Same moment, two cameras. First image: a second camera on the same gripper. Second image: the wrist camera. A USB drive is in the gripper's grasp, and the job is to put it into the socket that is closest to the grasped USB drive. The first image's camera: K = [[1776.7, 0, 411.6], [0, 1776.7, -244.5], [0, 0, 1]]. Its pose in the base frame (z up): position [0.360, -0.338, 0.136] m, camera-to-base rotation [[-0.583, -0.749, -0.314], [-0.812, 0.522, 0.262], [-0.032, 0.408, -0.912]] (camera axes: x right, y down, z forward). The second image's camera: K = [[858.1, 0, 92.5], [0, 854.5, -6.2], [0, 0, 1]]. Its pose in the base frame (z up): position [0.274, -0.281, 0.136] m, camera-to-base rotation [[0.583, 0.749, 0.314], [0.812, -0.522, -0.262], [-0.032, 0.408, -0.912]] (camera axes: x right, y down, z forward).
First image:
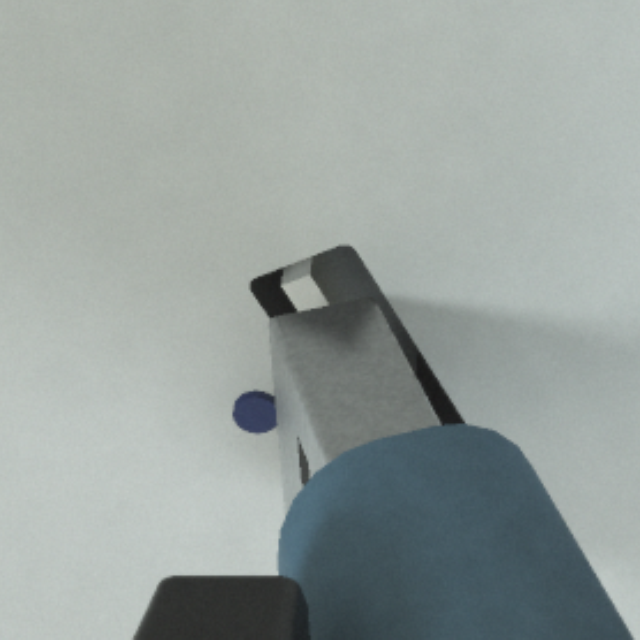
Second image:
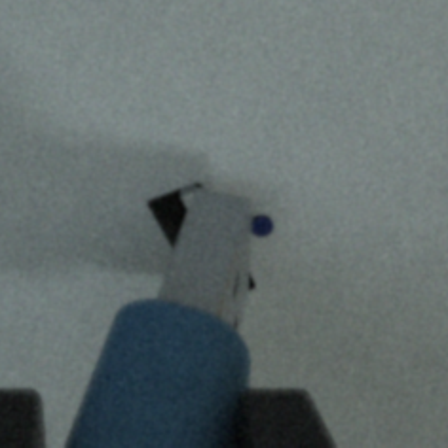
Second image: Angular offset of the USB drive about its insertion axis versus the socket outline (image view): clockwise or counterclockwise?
clockwise
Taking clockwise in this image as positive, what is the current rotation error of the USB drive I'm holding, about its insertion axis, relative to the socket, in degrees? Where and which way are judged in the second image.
+25°
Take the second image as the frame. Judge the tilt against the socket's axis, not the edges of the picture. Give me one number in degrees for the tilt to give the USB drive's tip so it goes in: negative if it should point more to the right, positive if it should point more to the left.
+20°
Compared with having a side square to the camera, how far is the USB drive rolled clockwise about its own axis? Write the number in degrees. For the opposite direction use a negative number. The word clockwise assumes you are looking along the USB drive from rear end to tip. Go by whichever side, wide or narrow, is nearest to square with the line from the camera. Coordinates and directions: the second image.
-10
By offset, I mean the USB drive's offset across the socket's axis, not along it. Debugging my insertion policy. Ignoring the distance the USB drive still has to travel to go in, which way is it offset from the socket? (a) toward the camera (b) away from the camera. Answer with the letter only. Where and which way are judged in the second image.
a
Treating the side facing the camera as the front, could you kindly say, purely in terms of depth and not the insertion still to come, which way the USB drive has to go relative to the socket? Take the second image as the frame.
Toward the back
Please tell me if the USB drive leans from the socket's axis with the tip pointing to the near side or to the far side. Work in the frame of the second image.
near side
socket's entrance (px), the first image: [366, 368]
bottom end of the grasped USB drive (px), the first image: [331, 433]
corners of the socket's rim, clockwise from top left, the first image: [244, 281], [350, 241], [483, 451], [382, 486]
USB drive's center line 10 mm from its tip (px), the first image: [398, 592]
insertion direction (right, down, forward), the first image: [0.03, -0.41, 0.91]
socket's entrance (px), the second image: [202, 245]
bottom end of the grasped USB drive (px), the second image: [223, 242]
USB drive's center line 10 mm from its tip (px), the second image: [191, 348]
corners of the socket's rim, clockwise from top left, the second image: [144, 201], [199, 180], [257, 287], [205, 305]
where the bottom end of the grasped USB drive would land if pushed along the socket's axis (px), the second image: [220, 228]
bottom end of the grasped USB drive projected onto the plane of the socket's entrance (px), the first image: [334, 401]
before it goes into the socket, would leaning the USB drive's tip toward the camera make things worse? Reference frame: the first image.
no
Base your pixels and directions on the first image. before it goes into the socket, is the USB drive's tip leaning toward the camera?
no
